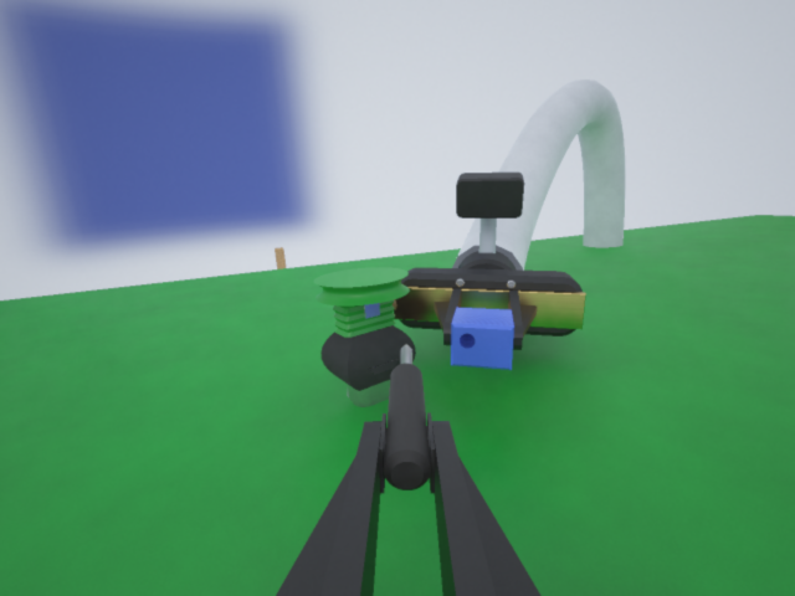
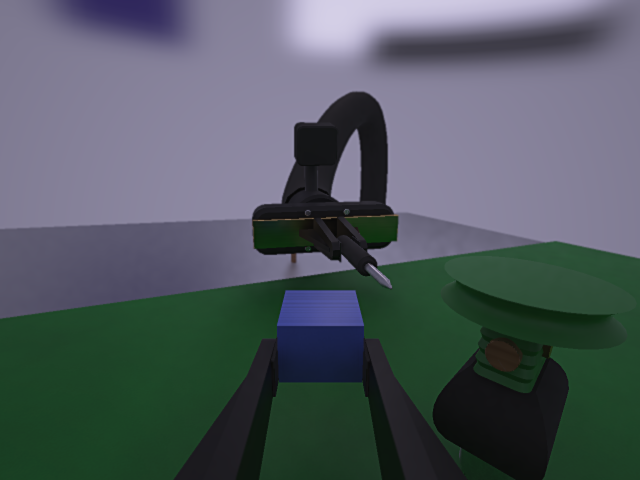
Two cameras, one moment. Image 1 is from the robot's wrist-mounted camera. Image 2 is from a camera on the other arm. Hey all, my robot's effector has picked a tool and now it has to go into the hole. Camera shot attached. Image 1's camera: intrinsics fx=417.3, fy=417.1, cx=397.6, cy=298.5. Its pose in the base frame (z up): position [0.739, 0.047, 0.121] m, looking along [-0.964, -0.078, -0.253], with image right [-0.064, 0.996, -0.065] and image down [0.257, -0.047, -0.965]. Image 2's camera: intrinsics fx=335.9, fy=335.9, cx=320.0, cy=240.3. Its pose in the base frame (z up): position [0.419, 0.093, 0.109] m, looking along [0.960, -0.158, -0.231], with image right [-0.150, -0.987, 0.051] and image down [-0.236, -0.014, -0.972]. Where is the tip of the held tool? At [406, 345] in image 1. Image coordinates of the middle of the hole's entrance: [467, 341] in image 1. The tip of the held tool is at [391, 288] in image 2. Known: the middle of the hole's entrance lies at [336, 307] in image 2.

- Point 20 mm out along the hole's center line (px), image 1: [464, 356]
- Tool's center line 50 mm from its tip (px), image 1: [406, 398]
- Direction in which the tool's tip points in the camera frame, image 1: [0.02, -0.25, 0.97]
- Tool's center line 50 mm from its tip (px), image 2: [359, 258]
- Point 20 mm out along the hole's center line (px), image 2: [334, 288]
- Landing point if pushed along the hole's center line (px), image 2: [399, 303]
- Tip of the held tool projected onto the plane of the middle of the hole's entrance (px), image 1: [412, 334]

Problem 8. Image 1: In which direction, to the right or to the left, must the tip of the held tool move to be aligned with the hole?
Right

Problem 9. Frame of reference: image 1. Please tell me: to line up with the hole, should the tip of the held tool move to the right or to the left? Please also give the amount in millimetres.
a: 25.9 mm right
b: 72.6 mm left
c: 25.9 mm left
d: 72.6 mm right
a

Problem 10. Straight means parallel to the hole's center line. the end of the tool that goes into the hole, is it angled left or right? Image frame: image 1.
left

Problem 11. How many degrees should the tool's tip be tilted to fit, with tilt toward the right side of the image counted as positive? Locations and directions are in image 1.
11.1°
